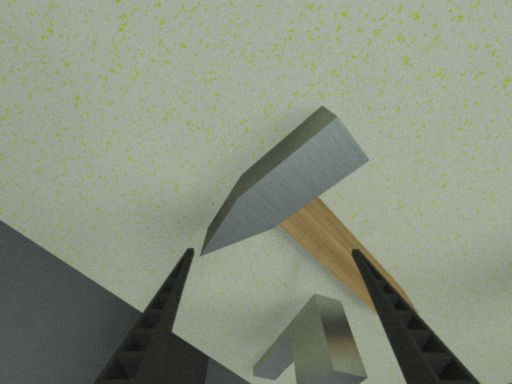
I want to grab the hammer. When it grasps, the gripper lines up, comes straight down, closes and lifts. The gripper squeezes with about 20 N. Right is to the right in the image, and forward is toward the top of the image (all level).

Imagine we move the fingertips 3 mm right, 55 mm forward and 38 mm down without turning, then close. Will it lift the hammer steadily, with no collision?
No

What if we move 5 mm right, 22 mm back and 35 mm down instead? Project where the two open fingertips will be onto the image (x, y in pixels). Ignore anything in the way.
(216, 238) and (334, 238)

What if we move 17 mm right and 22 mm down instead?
(229, 224) and (366, 225)
